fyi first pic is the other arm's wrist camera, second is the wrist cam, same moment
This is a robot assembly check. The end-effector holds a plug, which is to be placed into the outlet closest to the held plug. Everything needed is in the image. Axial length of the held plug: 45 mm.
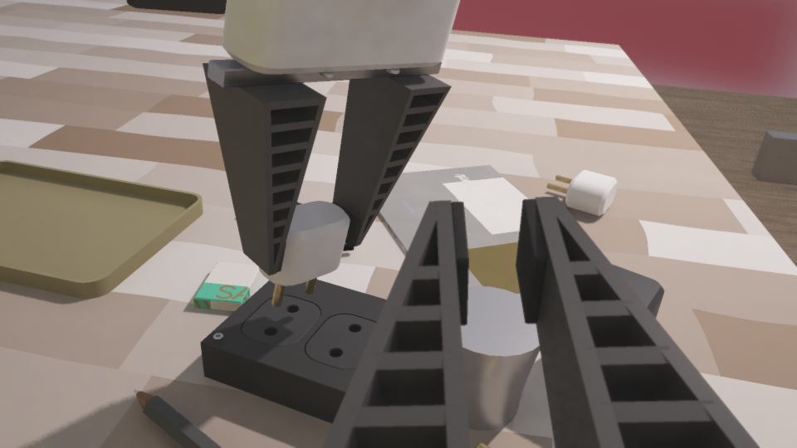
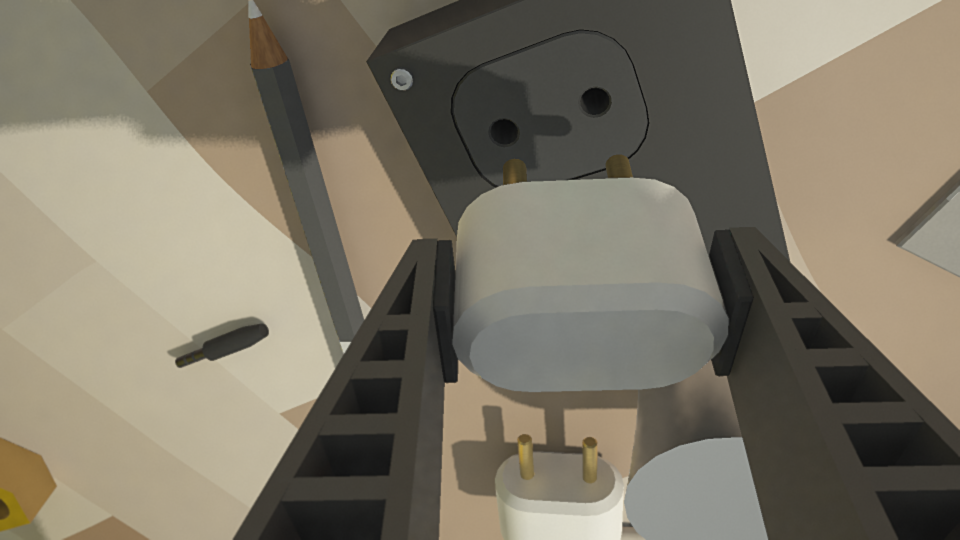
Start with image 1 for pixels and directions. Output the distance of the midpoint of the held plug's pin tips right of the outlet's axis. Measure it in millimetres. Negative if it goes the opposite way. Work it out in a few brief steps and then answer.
Tip at (293, 298), outlet at (282, 319)
Gap along the axis ≈ 12.2 mm
Pushed straight in, it lands at (293, 319)
Its miss has a component of 11.6 px right
Scale that way ≈ 2.19 px/mm
Offset = 11.6 / 2.19 = 5.3 mm
Answer: +5.3
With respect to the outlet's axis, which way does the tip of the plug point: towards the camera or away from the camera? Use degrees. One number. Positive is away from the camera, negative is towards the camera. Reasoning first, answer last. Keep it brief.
If it were straight, the plug would be seen about 55° from end-on
It's seen about 53° from end-on
Its rear end leans 55 - 53 = 2° towards the camera, so its tip points away from the camera
Answer: +2
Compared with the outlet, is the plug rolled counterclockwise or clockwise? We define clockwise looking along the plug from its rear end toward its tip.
Clockwise
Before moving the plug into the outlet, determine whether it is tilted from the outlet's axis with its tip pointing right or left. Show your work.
Tip at (293, 298)
30 mm back along its center line: (304, 243)
If it were straight, that would be at (291, 241)
The difference has a component of 12.6 px right
At about 2.34 px/mm, that's 12.6 / 2.34 = 5.4 mm
Its rear end leans asin(5.4 / 30) = 10° that way, so its tip points left
Answer: Left
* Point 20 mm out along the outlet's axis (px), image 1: (280, 283)
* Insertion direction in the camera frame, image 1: [-0.06, 0.88, 0.48]
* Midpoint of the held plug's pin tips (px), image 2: (565, 164)
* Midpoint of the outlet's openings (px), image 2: (548, 117)
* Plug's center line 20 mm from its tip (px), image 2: (575, 236)
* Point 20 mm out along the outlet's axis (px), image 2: (542, 166)
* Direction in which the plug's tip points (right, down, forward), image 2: [0.01, -0.70, 0.72]
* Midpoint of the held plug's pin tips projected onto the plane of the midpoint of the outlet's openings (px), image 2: (567, 135)
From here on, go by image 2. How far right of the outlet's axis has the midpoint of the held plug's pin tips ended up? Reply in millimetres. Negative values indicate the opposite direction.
+4.1
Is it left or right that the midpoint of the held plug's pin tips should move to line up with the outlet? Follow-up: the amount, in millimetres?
4.1 mm left
